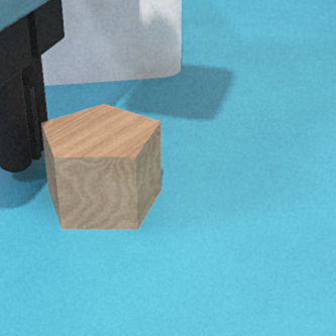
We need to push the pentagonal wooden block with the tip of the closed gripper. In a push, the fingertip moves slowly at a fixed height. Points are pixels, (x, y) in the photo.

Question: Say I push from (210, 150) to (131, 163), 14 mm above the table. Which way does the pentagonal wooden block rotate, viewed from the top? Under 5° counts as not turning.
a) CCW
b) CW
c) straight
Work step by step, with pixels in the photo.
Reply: In the photo, it goes mostly left.
The center of mass is at (101, 166).
The push's line passes through the center of mass.
Pushing left, through the center of mass, slides it with almost no turn.
Answer: c
